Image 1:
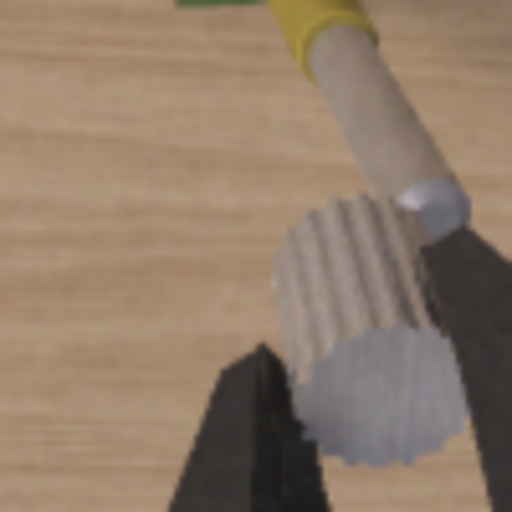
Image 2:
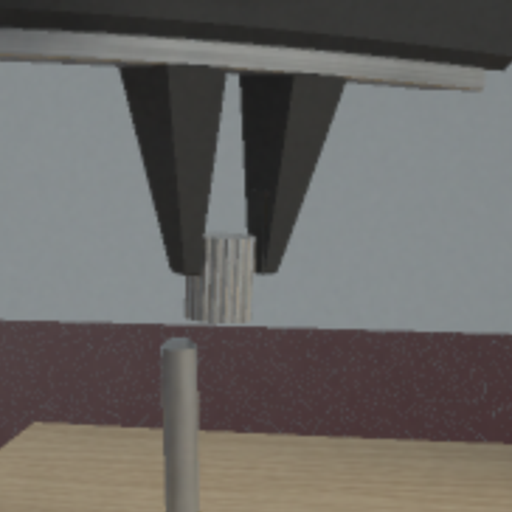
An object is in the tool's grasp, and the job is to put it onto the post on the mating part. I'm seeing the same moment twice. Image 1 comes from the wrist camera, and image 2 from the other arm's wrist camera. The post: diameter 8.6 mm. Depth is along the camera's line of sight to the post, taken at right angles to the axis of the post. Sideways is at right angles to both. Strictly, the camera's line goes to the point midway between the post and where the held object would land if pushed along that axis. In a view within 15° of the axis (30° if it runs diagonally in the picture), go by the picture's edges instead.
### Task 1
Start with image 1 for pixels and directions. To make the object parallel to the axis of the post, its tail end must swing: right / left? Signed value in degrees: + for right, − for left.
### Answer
4

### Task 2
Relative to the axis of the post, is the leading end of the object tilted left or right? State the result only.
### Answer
right
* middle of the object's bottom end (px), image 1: (354, 264)
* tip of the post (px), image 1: (435, 225)
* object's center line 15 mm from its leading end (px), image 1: (380, 363)
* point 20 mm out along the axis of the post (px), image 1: (495, 339)
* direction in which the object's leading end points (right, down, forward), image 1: [0.01, -0.49, 0.87]
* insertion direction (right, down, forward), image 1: [-0.06, -0.45, 0.89]
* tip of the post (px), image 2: (178, 339)
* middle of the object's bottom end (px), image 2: (217, 318)
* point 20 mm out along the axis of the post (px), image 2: (176, 257)
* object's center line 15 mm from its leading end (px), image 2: (220, 255)
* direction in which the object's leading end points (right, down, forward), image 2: [-0.04, 0.98, 0.18]
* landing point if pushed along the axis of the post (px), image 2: (218, 339)
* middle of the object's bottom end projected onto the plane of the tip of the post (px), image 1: (342, 237)
